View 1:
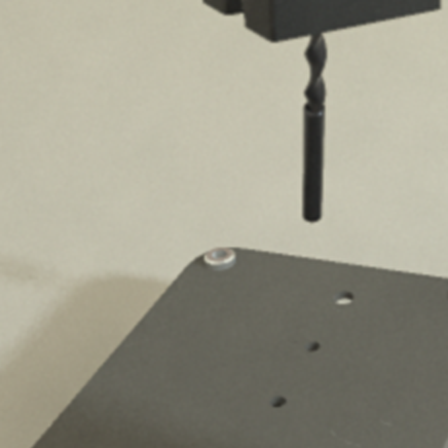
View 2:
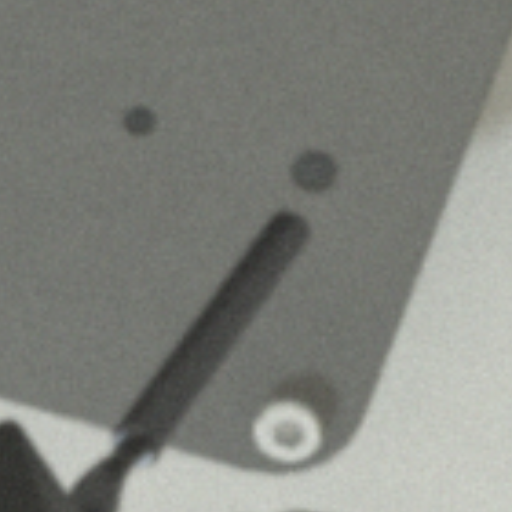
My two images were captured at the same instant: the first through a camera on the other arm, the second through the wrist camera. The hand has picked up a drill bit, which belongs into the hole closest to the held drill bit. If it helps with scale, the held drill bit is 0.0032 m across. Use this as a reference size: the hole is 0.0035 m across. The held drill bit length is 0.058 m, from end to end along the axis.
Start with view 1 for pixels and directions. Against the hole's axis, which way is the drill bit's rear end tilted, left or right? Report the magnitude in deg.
Right, 4 degrees
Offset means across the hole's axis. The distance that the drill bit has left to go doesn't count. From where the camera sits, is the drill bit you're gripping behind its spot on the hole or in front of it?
In front
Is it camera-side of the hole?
Yes.
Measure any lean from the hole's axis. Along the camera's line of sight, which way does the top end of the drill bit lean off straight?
Toward the camera
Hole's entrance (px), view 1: (343,297)
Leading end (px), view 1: (312,215)
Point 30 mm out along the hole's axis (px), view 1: (332,137)
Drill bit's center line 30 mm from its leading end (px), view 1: (314,88)
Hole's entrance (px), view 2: (314,171)
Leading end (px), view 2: (291,228)
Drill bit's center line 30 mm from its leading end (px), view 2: (105,486)
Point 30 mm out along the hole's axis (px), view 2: (326,375)
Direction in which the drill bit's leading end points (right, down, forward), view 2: [0.48, -0.42, 0.77]
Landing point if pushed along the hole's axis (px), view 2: (287,124)
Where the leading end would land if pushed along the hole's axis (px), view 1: (319,305)
